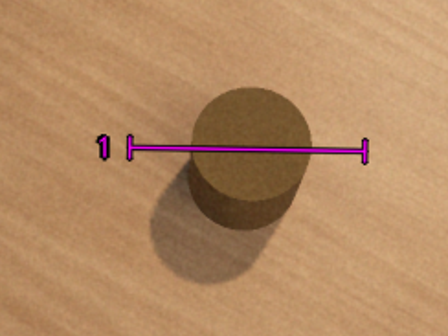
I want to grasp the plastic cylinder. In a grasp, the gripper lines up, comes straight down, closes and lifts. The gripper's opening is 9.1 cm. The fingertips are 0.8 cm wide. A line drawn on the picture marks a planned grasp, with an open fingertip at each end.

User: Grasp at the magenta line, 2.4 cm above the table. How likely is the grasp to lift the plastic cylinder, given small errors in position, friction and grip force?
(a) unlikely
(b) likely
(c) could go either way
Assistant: b
